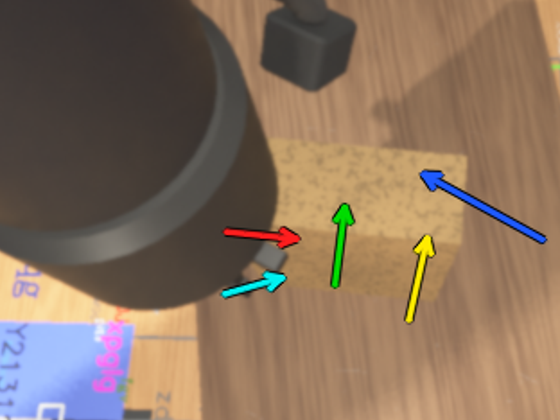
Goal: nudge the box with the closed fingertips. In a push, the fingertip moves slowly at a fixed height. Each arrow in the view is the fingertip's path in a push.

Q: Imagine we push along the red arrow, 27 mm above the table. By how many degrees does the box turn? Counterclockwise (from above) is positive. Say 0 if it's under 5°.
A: 0
